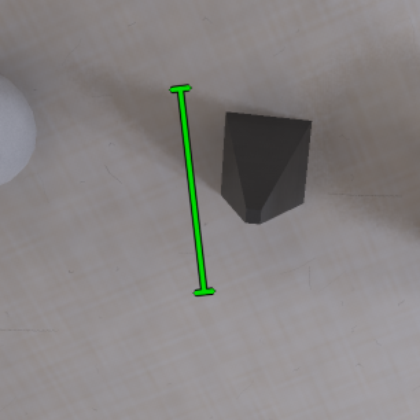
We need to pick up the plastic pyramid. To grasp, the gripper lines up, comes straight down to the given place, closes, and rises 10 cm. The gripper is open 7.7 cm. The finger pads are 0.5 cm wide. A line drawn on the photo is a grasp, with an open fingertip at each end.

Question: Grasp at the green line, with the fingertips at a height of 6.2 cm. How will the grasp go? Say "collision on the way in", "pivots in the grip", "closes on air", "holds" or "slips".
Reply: closes on air
